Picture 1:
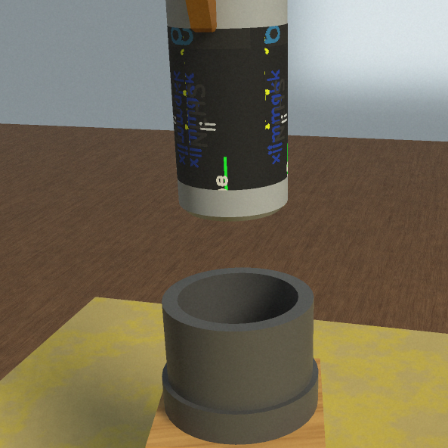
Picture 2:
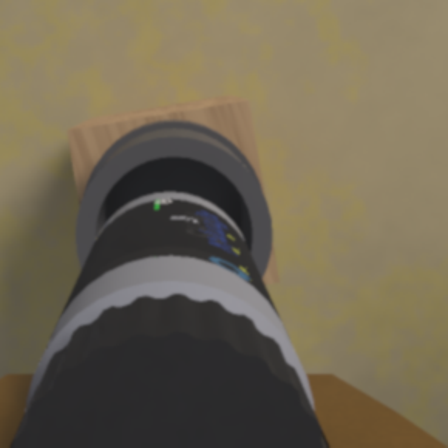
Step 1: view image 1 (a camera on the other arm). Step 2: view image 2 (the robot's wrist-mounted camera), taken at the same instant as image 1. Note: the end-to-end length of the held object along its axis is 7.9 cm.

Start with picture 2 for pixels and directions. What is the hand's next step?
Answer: It's lined up and straight, so push it straight in.
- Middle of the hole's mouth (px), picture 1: (237, 296)
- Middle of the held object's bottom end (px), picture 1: (233, 206)
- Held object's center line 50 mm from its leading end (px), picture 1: (228, 38)
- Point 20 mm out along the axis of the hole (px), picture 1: (236, 239)
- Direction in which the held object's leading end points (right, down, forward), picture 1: [0.02, 0.91, 0.41]
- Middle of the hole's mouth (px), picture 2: (174, 235)
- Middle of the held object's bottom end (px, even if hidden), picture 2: (169, 271)
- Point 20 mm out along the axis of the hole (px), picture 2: (174, 255)
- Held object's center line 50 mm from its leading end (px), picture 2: (169, 371)
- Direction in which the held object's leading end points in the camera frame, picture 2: [0.00, 0.00, 1.00]
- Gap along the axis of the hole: 30.8 mm
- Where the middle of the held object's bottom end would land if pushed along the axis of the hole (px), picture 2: (169, 238)
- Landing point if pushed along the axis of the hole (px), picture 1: (236, 294)
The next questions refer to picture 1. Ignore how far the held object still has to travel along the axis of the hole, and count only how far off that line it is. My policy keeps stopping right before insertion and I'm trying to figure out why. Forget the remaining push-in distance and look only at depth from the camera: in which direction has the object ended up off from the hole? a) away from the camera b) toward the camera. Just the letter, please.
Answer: a
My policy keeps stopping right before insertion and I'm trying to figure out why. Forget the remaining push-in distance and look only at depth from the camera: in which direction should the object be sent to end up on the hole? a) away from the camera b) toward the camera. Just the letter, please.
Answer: b
